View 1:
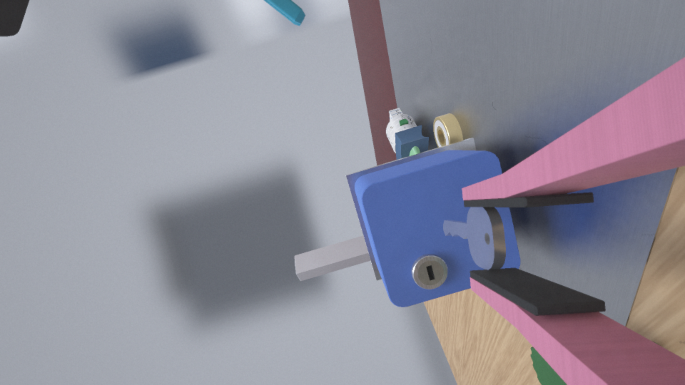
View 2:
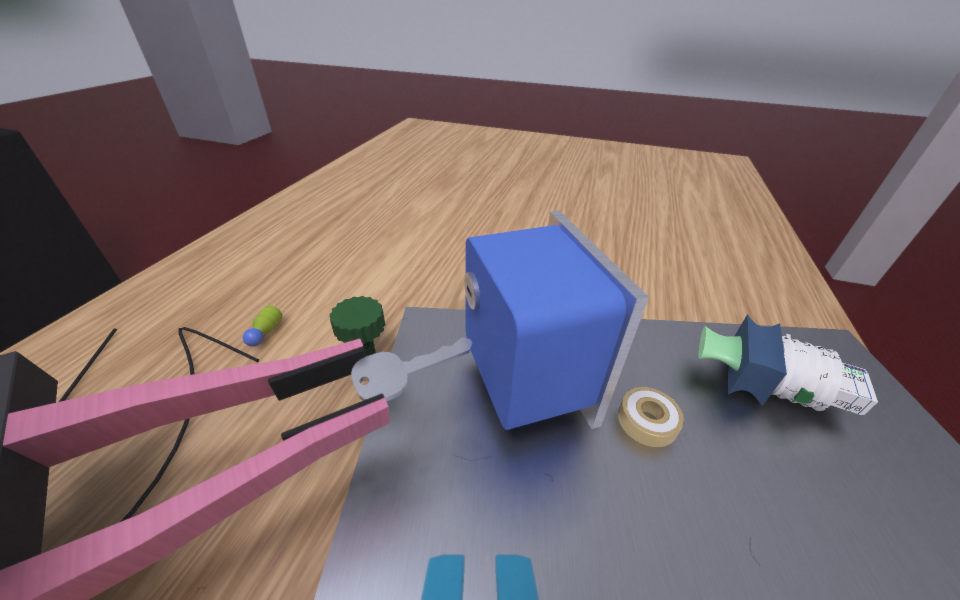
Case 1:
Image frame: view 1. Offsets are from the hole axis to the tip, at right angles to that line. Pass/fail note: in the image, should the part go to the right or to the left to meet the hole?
To the left
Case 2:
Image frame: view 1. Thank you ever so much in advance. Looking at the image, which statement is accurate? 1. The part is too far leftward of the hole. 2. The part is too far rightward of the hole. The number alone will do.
2
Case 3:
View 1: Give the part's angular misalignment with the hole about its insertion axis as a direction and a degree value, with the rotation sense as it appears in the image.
clockwise 12 deg
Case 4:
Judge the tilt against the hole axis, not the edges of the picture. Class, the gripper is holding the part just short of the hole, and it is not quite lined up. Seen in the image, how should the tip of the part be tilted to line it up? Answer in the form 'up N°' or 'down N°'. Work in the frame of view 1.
up 11°
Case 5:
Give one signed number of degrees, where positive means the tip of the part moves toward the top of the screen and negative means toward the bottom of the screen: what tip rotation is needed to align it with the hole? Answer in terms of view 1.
11
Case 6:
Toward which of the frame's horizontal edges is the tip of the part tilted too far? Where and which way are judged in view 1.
Toward the bottom edge
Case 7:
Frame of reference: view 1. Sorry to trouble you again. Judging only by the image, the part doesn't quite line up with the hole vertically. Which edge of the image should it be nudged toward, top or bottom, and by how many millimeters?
Bottom, 26.3 mm
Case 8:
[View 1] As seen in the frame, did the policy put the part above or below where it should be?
Above
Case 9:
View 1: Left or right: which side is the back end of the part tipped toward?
Left
